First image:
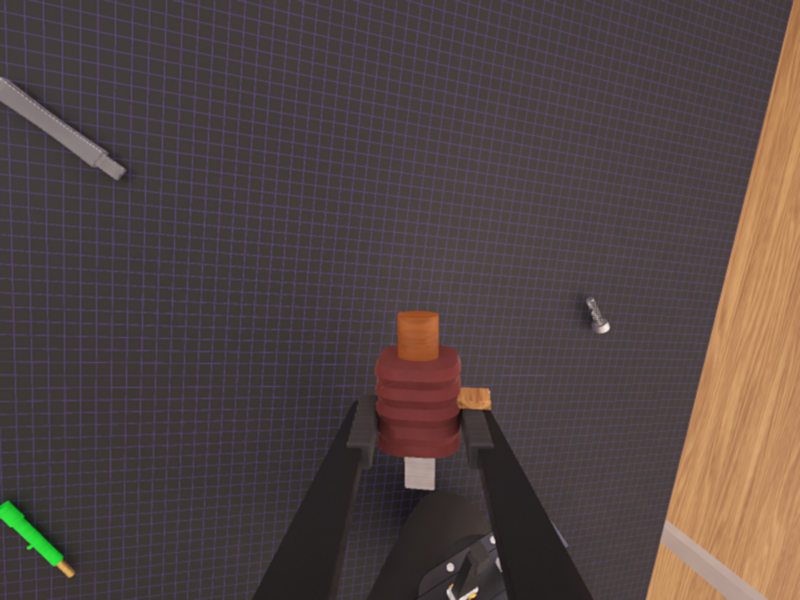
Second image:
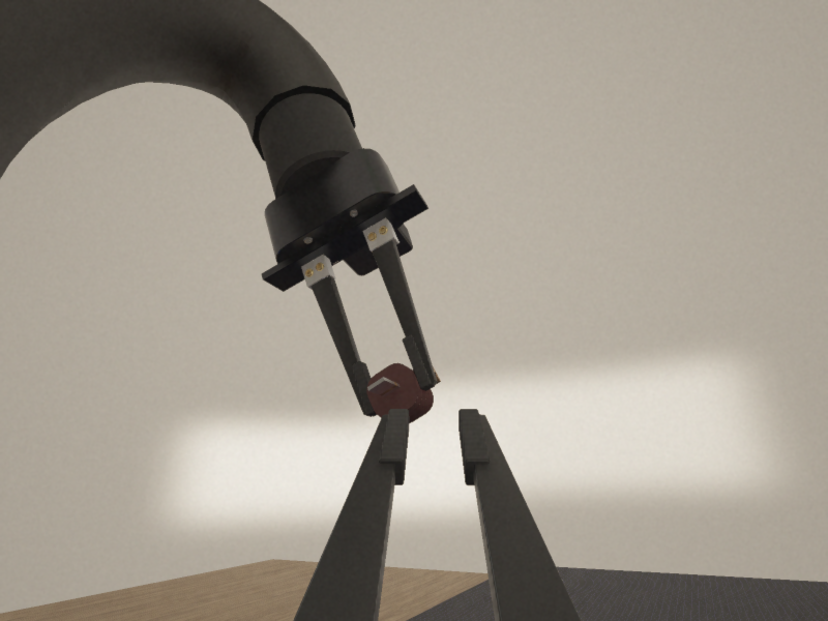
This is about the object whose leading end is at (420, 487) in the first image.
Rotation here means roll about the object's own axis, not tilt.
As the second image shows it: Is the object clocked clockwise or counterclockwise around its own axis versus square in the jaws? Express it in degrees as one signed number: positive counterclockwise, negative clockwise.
+6

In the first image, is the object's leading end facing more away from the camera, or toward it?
away

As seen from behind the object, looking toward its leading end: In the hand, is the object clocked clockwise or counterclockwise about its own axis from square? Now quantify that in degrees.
clockwise, 6°

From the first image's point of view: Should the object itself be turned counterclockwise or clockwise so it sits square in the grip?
counterclockwise
